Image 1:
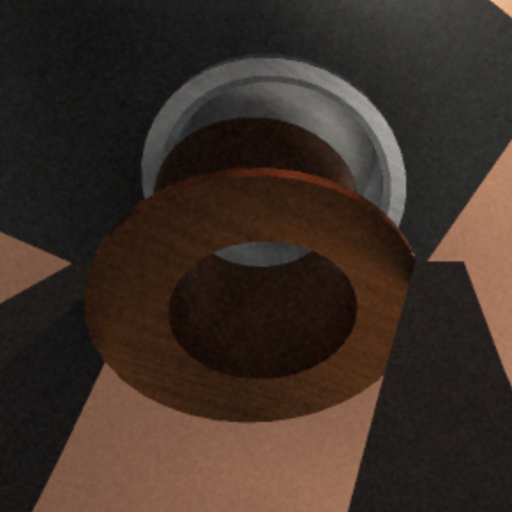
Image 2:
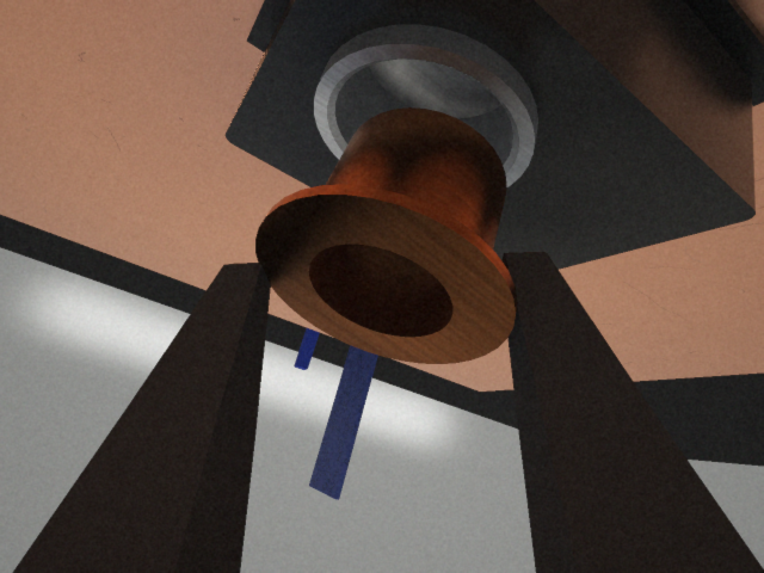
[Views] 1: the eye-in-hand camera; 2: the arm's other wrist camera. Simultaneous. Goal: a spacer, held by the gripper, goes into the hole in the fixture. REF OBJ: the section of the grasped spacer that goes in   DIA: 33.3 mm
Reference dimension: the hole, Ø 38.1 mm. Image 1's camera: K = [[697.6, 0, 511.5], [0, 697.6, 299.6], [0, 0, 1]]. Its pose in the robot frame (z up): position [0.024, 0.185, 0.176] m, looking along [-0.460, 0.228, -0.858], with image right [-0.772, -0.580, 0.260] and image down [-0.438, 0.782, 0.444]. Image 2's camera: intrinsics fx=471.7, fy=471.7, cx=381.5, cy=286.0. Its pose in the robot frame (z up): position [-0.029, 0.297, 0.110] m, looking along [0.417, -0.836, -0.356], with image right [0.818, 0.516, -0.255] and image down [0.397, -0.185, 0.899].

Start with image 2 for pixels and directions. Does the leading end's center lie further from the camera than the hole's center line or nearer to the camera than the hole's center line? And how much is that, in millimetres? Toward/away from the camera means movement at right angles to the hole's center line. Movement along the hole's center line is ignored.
0 mm

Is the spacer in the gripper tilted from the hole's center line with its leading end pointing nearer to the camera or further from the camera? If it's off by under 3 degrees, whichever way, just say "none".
further

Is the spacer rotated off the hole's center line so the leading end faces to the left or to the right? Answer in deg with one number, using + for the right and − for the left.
4.4

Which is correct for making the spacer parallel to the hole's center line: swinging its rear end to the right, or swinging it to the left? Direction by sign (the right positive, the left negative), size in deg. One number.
4.4
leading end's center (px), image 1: (261, 207)
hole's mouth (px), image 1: (280, 188)
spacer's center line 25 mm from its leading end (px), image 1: (266, 297)
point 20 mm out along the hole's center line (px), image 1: (277, 226)
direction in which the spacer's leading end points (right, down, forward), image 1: [-0.29, -0.63, 0.72]
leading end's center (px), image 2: (423, 181)
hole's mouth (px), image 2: (419, 139)
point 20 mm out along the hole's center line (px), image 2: (396, 219)
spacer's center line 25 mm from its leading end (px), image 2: (386, 276)
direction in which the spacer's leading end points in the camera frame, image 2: [0.30, -0.78, 0.55]
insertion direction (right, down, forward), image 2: [0.25, -0.90, 0.36]
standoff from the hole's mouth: 10 mm
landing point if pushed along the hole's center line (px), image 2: (433, 142)
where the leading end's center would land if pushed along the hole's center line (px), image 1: (263, 189)
